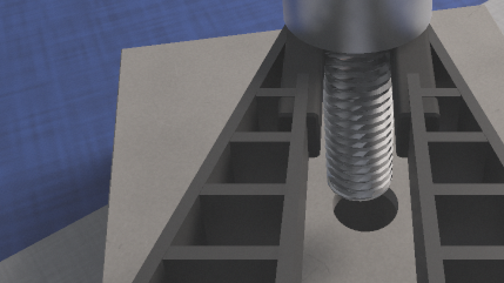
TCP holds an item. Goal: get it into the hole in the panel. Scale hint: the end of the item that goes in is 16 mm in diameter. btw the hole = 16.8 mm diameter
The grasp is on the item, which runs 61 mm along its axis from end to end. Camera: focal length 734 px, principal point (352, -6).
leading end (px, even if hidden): (359, 178)
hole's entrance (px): (365, 204)
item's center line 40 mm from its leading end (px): (357, 38)
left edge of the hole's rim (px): (332, 203)
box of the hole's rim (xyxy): [332, 178, 398, 231]
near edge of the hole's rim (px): (365, 231)
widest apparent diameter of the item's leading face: 61 px
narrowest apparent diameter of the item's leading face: 44 px
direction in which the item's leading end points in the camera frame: [0.01, 0.86, 0.51]
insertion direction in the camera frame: [0.00, 0.83, 0.56]
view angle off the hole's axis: 40°
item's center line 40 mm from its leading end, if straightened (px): (360, 46)
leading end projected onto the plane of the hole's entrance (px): (359, 218)
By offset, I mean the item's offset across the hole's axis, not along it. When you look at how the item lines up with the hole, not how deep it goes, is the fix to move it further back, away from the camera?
Yes
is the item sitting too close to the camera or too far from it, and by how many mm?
too close to the camera, 4.5 mm
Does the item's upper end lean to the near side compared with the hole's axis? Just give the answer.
no
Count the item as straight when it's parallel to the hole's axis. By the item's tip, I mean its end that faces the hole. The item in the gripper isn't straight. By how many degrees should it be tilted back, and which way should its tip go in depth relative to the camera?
4°, tip away from the camera
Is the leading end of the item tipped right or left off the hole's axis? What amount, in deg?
right, 1°
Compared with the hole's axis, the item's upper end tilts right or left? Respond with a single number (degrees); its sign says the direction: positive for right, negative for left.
-1
